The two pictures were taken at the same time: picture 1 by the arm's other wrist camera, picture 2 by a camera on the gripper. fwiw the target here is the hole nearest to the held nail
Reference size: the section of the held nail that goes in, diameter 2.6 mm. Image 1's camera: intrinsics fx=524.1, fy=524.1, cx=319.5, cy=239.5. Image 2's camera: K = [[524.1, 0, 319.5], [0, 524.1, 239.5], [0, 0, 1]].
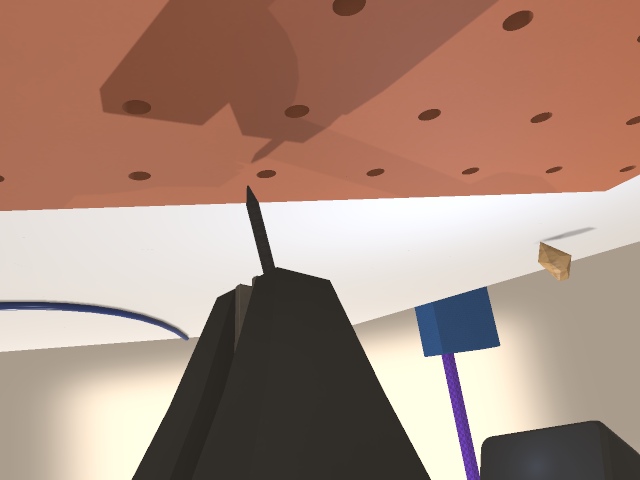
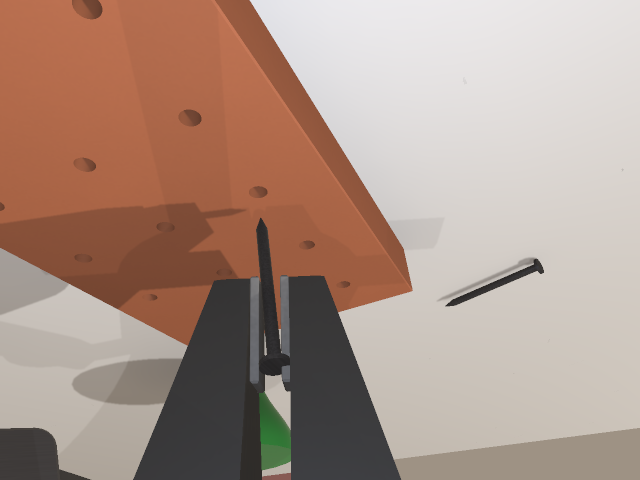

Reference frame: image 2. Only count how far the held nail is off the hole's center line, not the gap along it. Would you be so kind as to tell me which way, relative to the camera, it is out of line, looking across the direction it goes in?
Away from the camera
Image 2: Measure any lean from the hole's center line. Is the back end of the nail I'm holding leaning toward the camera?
Yes.
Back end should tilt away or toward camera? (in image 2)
away
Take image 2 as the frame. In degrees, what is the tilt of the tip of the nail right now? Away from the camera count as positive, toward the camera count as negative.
+12°
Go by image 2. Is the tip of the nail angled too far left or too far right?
Too far left
